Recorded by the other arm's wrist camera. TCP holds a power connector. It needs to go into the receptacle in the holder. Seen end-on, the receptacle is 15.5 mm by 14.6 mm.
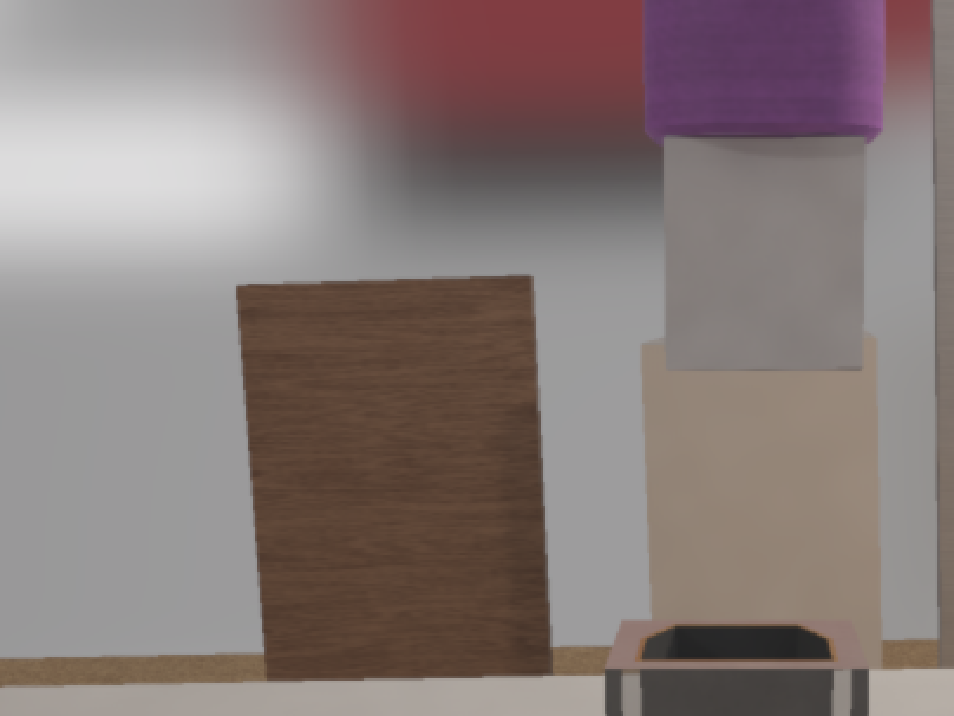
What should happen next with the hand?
Move the power connector 2.2 mm left and 4.1 mm away from the camera. Then push it straight in.
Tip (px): (763, 365)
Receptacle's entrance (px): (736, 642)
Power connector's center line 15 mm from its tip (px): (763, 173)
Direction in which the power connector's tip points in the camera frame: [0.00, 0.98, 0.18]
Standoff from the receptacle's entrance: 23.4 mm
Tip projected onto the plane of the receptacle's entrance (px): (762, 652)
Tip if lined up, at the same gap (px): (736, 364)
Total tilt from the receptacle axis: 1.2°
